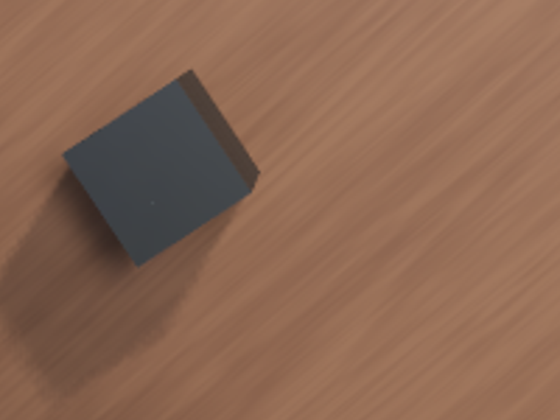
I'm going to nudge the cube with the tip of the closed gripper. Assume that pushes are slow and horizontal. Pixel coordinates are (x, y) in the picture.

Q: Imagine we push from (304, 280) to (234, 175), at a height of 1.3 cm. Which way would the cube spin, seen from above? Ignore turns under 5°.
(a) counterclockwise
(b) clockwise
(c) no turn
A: a
